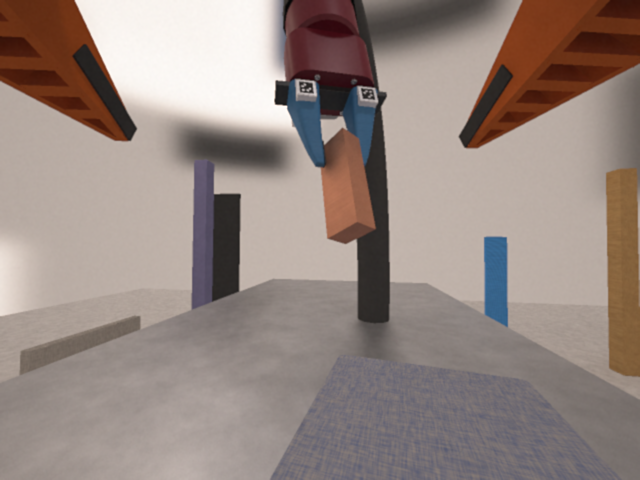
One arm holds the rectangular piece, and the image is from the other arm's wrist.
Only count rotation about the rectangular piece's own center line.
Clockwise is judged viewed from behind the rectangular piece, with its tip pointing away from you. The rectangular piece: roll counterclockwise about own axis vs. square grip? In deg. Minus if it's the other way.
28.7
